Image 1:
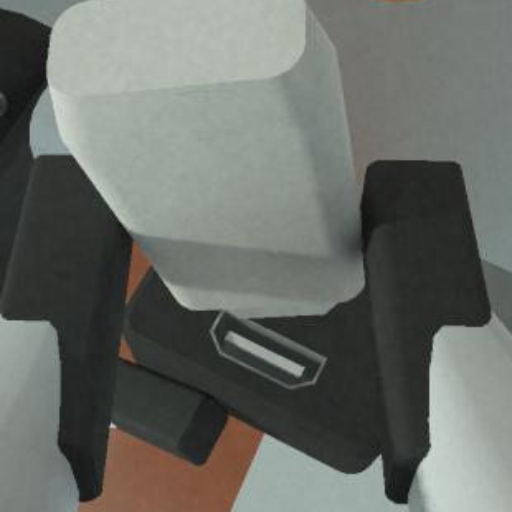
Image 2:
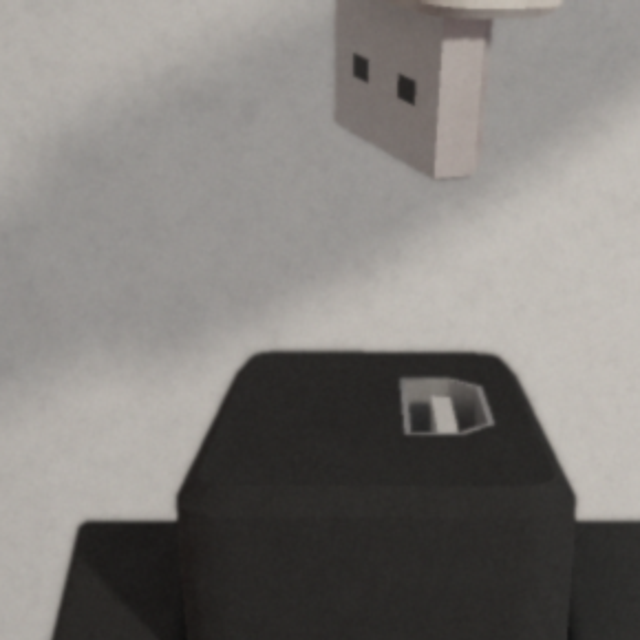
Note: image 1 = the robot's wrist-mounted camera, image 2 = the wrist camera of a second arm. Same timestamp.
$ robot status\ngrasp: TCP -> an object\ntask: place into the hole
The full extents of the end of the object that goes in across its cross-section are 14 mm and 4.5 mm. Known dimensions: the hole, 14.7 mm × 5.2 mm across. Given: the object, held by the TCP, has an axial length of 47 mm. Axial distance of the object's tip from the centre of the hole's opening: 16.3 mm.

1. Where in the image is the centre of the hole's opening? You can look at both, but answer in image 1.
(264, 351)

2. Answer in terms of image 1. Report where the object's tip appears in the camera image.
(281, 298)

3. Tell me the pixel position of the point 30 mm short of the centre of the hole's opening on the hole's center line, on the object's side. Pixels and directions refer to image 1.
(270, 271)

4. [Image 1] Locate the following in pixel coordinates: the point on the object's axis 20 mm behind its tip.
(249, 221)

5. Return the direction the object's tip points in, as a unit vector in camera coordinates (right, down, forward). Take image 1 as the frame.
[0.17, 0.38, 0.91]

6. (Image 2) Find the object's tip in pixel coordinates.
(411, 150)

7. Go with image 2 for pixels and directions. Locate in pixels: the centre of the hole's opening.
(444, 404)

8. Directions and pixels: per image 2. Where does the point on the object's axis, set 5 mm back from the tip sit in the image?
(416, 64)

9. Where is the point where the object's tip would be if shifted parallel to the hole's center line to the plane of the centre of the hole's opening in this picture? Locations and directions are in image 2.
(410, 402)

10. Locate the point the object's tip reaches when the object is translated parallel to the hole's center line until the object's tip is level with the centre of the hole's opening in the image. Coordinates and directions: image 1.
(277, 338)

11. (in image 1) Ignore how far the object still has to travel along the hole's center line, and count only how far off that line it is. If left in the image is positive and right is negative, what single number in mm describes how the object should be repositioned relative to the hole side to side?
+1.5 mm

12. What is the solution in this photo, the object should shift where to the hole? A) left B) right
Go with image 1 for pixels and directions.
A

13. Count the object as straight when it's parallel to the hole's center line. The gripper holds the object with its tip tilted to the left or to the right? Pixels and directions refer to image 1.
The tip is tilted to the right.

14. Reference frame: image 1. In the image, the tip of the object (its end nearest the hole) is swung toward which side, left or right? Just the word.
right

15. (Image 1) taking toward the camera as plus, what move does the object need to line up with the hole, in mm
+2.0 mm

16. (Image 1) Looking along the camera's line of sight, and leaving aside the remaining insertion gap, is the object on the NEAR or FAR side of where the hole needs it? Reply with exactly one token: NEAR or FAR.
FAR

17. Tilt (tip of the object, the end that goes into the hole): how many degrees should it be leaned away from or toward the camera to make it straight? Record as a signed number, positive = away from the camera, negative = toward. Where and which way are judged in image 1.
2°

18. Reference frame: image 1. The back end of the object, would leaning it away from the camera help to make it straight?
No

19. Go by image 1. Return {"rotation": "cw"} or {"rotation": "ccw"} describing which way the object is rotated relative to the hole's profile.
{"rotation": "ccw"}

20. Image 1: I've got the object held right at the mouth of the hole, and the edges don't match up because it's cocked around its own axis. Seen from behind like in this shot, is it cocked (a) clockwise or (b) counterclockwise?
b
